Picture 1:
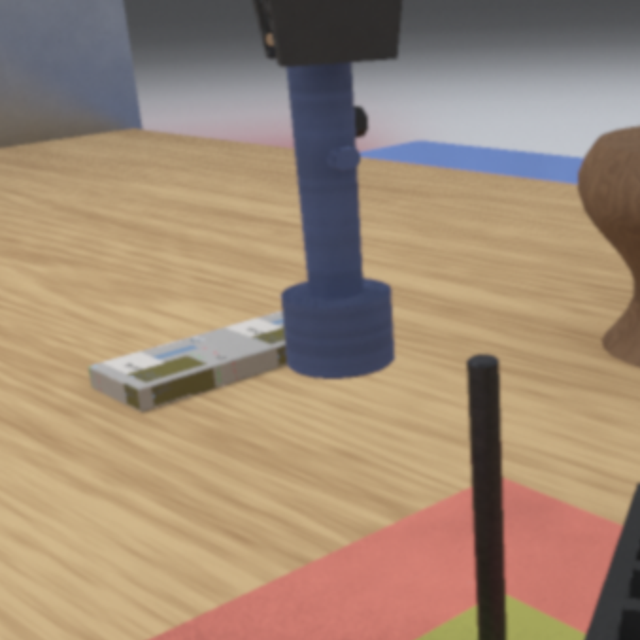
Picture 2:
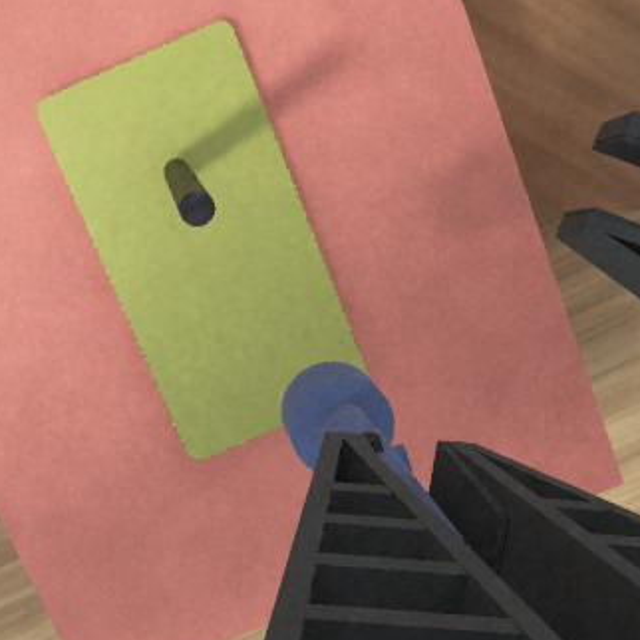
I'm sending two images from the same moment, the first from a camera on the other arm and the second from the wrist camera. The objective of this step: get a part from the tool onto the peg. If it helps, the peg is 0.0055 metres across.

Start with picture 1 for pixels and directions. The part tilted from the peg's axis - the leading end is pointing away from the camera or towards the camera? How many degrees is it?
0°

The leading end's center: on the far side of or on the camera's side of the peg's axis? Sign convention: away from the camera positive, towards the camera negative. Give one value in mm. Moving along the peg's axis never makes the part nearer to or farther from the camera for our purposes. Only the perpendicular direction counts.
-27

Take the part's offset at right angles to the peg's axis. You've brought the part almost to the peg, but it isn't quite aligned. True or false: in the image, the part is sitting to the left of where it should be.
True

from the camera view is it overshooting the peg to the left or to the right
to the left
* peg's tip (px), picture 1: (482,358)
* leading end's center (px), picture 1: (341,361)
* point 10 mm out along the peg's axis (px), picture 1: (480,299)
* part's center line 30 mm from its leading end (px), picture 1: (324,136)
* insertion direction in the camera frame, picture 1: [0.04, 0.92, 0.40]
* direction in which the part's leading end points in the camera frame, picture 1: [0.02, 0.92, 0.39]
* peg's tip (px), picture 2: (197,209)
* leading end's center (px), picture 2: (330,408)
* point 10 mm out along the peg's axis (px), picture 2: (202,217)
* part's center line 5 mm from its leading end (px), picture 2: (336,418)
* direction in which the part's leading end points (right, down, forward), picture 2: [-0.02, -0.25, 0.97]
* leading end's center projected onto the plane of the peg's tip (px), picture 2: (318,389)
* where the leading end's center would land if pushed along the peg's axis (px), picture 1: (347,431)
